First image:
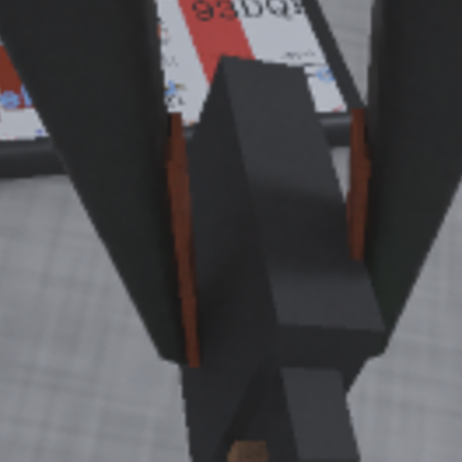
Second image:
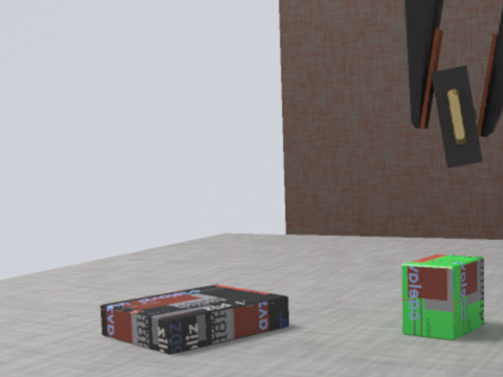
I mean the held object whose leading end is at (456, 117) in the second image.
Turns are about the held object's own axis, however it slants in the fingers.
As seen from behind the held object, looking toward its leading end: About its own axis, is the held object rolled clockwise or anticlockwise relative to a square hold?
clockwise
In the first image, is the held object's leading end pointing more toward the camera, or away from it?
away
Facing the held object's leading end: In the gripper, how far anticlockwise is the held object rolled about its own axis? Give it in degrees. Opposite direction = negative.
+18.6
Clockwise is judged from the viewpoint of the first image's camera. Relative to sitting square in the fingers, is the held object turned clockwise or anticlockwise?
clockwise
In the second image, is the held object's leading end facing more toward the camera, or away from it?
toward
